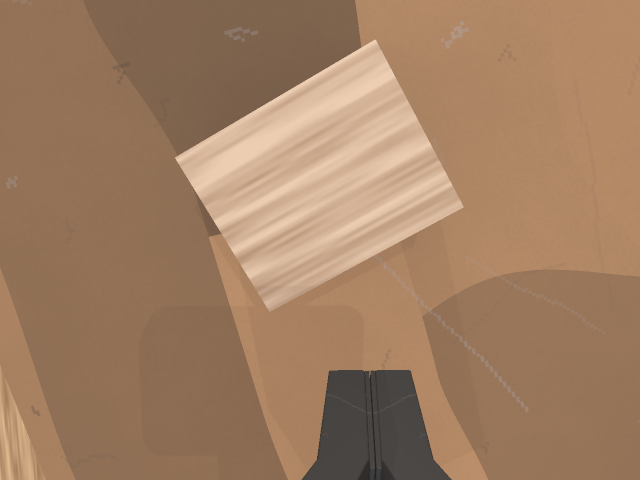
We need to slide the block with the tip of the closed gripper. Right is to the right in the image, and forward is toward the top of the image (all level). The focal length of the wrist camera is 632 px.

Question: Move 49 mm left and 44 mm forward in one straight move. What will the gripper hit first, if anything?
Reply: The block

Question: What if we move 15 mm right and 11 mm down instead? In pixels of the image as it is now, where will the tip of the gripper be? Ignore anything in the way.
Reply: (435, 371)
